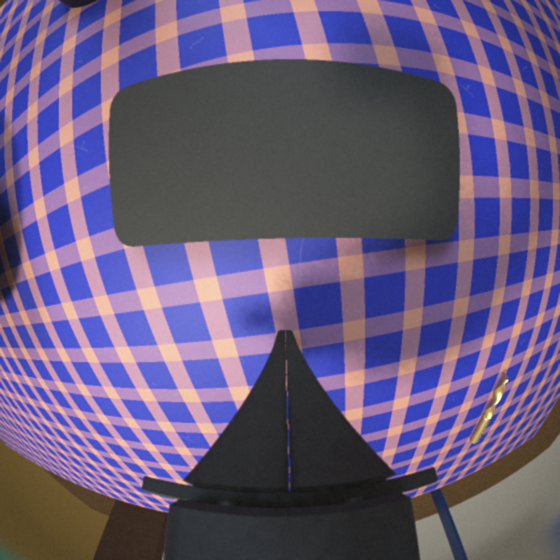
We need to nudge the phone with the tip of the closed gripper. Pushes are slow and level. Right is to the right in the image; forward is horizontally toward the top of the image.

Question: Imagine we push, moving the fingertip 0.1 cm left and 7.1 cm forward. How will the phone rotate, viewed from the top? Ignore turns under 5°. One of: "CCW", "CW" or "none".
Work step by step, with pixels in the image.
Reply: The push goes from [285, 333] to [283, 177].
In the image, it goes mostly up.
The center of mass is at [286, 144].
The push's line passes through the center of mass.
Pushing up, through the center of mass, slides it with almost no turn.
Answer: none

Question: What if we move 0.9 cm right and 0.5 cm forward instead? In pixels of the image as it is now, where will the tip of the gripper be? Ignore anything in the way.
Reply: [305, 323]

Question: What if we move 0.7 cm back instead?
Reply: [285, 344]
